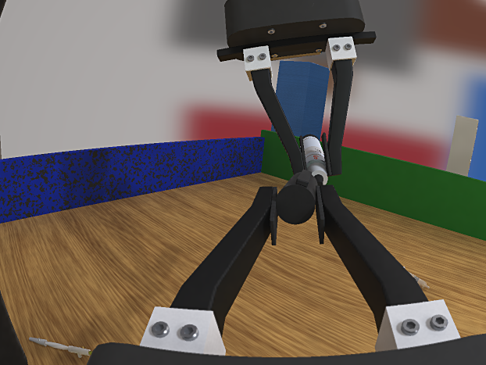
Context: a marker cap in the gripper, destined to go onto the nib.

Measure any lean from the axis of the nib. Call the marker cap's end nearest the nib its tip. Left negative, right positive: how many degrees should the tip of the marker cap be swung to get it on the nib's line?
-3.6°

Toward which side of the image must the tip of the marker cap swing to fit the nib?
Left

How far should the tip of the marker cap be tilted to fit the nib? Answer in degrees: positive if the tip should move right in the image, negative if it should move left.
-3.6°

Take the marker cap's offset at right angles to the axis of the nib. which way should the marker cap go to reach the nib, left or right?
right

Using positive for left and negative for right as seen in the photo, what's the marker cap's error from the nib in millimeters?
+10 mm

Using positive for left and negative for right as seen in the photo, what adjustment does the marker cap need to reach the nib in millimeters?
-10 mm

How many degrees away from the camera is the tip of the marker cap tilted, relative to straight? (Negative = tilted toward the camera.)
14.2°

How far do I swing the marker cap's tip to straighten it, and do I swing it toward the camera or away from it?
14.2°, toward the camera

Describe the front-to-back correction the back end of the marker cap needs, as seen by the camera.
Leaning away from the camera

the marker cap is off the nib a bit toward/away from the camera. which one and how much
toward, 2 mm

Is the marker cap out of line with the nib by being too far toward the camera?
Yes

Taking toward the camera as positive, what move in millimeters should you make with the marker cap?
-2 mm
